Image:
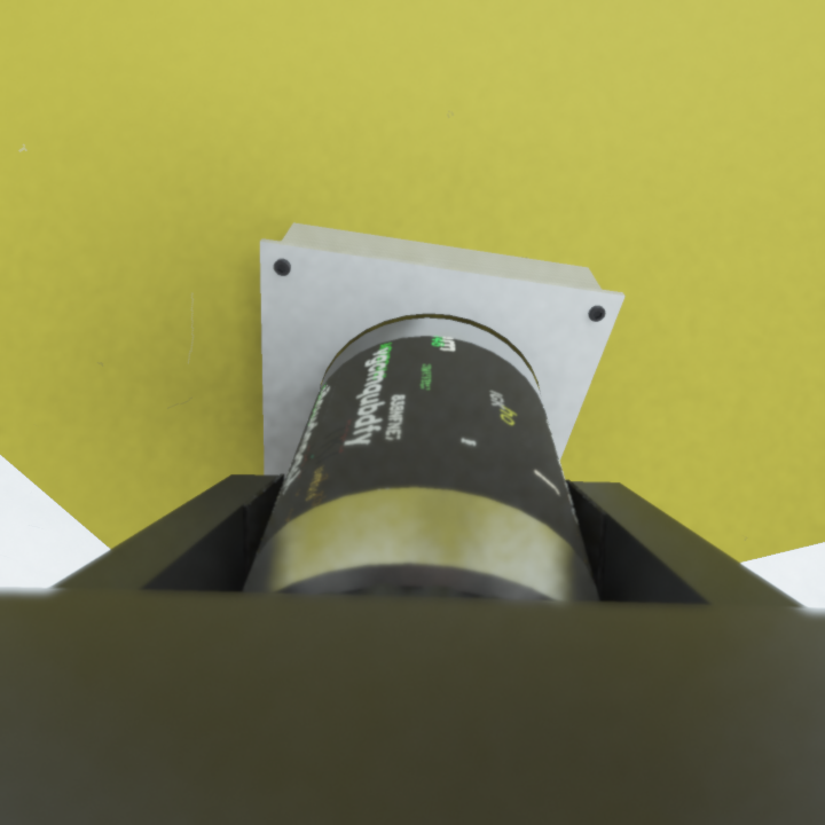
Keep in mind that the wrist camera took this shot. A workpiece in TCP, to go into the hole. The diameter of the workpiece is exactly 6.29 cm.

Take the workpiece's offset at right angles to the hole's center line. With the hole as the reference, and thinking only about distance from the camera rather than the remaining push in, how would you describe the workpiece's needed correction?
Further from the camera

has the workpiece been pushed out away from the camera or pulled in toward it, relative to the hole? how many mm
pulled in toward the camera, 2.3 mm

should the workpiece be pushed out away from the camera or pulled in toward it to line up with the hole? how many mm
pushed out away from the camera, 2.3 mm

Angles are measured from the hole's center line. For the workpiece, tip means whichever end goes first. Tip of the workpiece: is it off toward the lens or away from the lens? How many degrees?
Away from the lens, 4°
